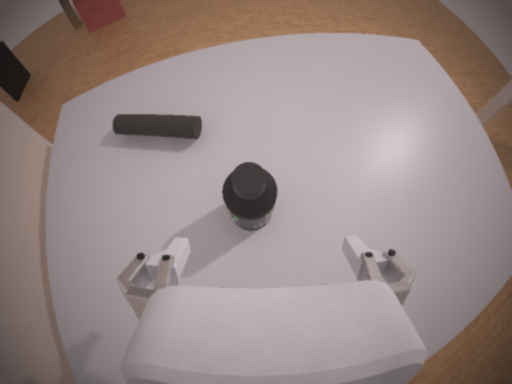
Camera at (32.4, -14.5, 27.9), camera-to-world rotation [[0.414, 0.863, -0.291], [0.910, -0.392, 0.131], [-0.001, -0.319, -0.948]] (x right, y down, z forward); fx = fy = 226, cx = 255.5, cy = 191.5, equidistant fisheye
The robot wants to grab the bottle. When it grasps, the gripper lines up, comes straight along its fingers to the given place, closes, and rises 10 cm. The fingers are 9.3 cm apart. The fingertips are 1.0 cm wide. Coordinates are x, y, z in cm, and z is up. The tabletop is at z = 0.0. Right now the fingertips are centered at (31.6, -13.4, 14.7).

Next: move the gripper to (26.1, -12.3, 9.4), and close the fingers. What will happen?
It's held firmly, and lifts cleanly.

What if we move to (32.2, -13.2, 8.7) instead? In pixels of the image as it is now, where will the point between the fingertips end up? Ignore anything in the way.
(268, 257)

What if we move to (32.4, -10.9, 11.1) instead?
(299, 245)

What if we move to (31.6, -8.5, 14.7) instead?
(337, 211)

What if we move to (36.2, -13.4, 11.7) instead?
(292, 306)

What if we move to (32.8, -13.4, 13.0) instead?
(273, 264)

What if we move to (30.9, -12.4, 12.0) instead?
(273, 233)

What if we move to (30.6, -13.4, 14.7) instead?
(259, 230)

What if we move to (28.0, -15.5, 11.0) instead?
(220, 217)
